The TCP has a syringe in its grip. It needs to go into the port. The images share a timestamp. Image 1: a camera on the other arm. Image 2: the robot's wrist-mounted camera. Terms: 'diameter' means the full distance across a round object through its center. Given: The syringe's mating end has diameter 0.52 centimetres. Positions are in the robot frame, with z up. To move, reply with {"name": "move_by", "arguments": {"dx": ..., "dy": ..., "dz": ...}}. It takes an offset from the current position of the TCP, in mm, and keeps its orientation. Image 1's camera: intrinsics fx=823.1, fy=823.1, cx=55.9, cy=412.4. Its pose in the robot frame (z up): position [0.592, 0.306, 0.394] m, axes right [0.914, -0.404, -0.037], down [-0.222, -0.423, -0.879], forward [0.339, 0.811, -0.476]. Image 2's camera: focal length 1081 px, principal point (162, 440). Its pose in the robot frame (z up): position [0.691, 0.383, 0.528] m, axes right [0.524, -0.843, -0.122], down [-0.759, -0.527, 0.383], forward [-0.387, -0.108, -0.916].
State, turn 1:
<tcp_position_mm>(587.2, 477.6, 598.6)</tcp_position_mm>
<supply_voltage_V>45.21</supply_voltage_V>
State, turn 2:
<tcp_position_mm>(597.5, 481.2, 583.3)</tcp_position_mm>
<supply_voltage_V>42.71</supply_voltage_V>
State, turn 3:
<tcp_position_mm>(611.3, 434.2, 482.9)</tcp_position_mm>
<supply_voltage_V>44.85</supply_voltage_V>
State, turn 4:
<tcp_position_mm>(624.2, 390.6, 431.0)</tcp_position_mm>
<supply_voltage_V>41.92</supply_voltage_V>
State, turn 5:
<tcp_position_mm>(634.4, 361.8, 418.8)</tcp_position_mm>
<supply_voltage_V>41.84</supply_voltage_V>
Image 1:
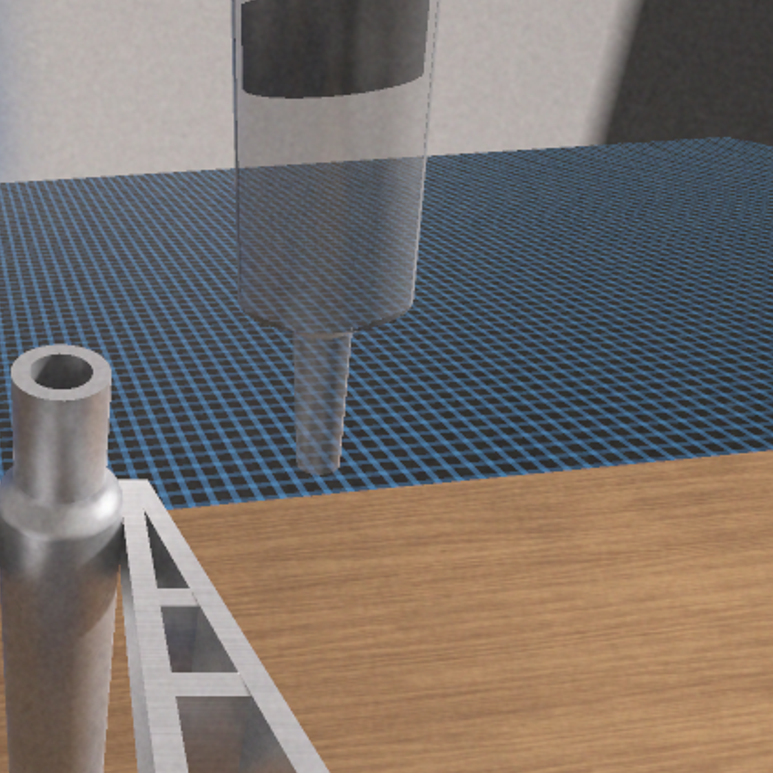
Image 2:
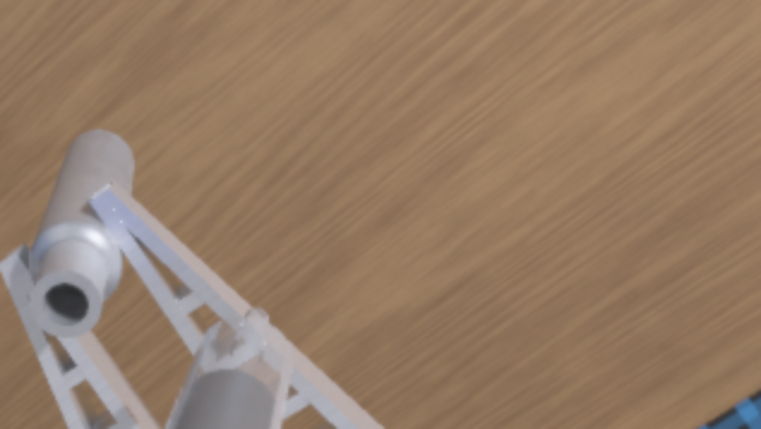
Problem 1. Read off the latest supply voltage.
41.84 V

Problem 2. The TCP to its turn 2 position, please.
{"name": "move_by", "arguments": {"dx": -36.9, "dy": 119.4, "dz": 164.5}}

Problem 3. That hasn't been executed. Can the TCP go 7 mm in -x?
{"name": "move_by", "arguments": {"dx": -7.0, "dy": 0.0, "dz": 0.0}}
